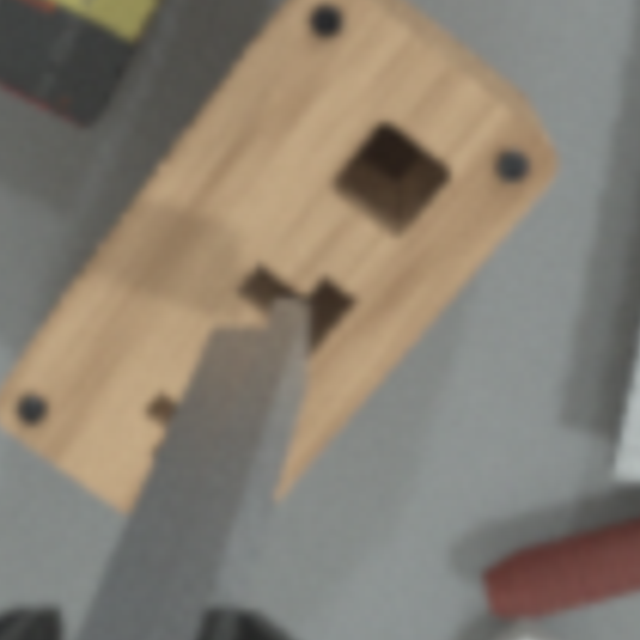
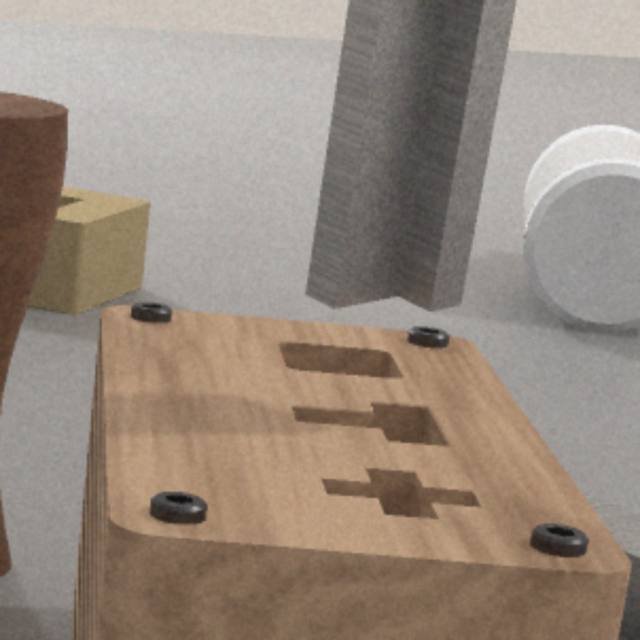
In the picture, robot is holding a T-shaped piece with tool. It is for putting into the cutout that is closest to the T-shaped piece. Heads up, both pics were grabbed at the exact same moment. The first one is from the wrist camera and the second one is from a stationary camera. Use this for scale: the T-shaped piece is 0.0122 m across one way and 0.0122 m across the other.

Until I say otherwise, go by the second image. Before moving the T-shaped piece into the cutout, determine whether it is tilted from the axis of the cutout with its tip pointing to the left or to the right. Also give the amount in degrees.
1.5° left

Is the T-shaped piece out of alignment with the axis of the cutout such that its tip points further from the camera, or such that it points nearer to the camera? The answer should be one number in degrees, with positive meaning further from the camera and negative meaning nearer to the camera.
7.9

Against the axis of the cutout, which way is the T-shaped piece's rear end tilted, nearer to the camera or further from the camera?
Nearer

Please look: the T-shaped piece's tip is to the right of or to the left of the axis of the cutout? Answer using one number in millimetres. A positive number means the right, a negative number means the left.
-1.5

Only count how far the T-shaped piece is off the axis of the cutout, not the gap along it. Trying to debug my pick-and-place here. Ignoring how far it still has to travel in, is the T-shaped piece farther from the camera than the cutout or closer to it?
Closer

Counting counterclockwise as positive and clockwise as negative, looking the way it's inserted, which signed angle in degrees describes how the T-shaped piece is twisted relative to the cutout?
37.4°

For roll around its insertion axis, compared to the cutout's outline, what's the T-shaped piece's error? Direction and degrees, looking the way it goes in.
Counterclockwise 37.4°
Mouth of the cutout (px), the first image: (286, 308)
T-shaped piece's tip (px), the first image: (260, 341)
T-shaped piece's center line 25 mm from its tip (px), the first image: (223, 440)
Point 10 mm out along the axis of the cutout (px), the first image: (280, 333)
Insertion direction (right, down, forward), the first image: [0.06, -0.41, 0.91]
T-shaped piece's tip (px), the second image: (368, 292)
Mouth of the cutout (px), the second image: (366, 419)
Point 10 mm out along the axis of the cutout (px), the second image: (380, 316)
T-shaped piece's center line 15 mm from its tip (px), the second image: (393, 135)
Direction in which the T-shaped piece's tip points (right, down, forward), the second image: [-0.10, 0.89, 0.44]
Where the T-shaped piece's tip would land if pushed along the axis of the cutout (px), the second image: (350, 422)
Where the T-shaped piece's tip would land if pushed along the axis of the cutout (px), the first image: (268, 310)
